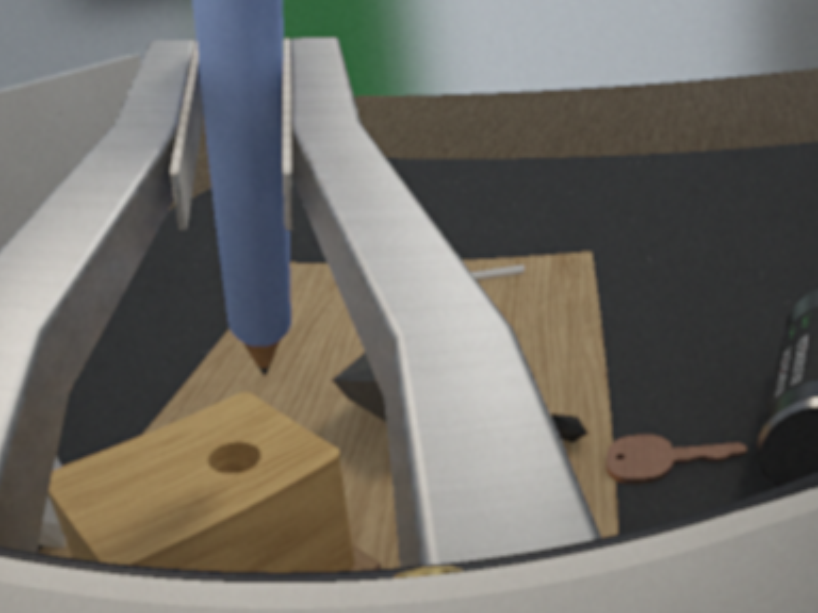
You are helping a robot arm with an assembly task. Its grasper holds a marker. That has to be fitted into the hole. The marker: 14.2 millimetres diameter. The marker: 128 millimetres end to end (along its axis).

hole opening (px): (234, 457)
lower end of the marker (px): (264, 373)
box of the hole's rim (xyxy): [207, 442, 261, 473]
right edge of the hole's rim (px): (261, 453)
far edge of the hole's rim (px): (232, 442)
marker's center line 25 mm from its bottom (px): (259, 315)
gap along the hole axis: 36.1 mm
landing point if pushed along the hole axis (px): (283, 477)
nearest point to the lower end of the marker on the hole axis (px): (212, 356)
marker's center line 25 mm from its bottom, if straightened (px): (249, 287)
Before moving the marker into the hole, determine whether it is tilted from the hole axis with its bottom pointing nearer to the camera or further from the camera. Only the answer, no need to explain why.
further
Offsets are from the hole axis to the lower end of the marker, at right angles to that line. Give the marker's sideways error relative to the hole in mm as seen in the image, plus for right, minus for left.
+12.1 mm
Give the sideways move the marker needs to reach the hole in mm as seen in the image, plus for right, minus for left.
-12.1 mm
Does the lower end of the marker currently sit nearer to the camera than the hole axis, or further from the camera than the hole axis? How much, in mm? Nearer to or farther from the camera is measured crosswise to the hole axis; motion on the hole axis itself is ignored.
12.8 mm nearer
